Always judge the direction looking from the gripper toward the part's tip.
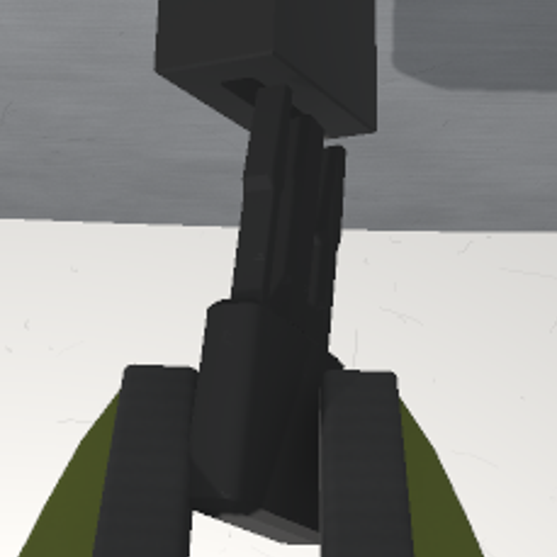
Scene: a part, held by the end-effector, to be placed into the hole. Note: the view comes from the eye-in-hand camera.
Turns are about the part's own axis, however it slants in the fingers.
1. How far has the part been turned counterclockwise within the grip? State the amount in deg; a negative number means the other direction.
28
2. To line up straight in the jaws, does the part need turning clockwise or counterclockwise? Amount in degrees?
Clockwise, 28°
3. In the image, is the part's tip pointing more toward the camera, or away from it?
Away
